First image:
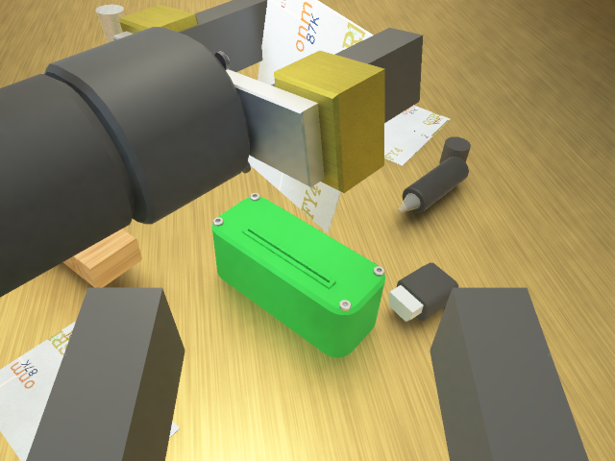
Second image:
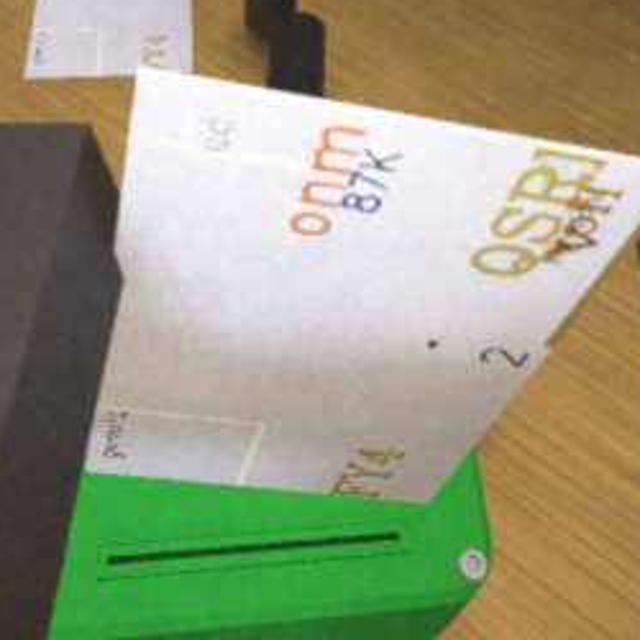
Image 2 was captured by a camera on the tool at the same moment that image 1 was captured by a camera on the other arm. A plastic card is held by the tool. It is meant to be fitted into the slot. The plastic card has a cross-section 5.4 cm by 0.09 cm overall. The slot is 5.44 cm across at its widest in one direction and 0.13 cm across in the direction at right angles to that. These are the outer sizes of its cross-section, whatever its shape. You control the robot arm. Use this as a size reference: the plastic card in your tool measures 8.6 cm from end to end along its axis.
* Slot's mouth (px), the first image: (286, 254)
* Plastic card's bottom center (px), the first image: (285, 195)
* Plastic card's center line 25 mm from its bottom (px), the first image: (295, 152)
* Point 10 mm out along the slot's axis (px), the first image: (287, 240)
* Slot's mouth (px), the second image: (257, 547)
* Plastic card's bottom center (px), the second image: (263, 485)
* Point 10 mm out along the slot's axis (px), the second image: (259, 531)
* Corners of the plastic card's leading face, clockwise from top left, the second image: (95, 466), (419, 497), (419, 503), (94, 472)
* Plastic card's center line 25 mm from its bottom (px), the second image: (296, 413)
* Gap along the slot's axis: 39 mm
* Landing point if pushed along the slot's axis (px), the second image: (255, 554)
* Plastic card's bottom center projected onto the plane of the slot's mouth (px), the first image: (284, 255)
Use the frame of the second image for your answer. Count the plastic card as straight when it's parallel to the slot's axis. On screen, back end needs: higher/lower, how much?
Lower, 4°
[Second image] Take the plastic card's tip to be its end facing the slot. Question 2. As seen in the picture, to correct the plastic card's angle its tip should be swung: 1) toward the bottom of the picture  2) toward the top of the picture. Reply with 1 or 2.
2
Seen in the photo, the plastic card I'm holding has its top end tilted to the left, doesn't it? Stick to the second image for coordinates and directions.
No
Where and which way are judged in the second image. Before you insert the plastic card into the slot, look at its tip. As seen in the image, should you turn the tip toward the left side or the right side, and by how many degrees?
The right side, 8 degrees
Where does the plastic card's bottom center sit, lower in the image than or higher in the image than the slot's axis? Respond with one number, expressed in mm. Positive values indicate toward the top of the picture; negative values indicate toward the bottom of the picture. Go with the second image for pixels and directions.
-1
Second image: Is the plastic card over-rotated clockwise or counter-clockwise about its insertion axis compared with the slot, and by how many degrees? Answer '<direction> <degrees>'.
clockwise 6
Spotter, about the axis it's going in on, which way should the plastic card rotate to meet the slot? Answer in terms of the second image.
Counterclockwise
